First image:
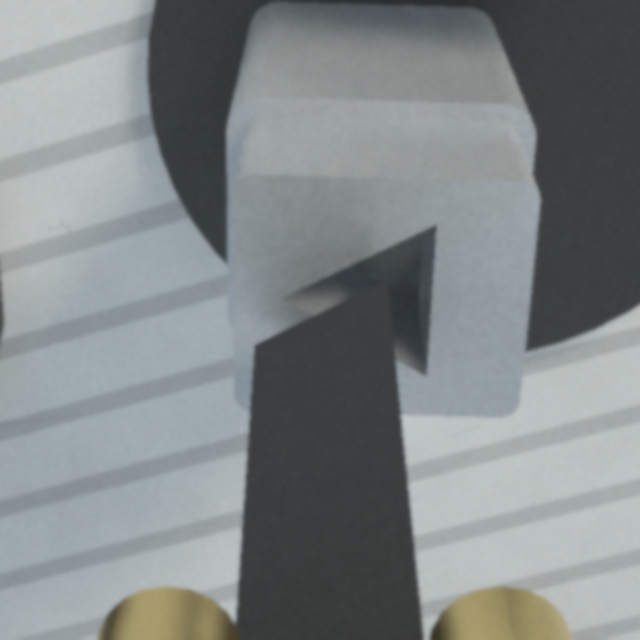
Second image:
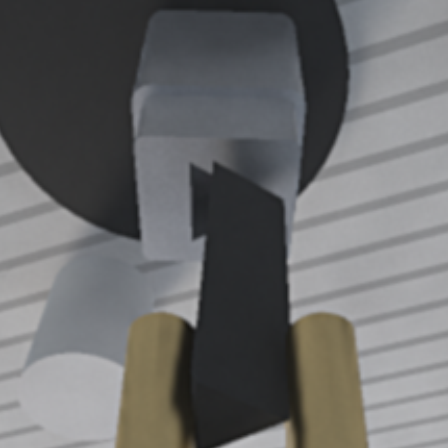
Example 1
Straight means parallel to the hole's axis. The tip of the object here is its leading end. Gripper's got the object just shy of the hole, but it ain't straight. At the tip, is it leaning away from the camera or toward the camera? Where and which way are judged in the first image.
Toward
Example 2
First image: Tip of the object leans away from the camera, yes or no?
No
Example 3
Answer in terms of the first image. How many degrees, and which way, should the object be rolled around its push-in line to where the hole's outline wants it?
2° clockwise.
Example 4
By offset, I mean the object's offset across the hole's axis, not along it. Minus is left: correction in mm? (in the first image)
4.2 mm
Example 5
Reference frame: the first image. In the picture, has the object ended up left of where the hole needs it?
Yes
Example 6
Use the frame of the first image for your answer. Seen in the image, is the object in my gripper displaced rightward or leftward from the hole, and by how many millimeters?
Leftward, 4.2 mm
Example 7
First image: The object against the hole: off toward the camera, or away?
away
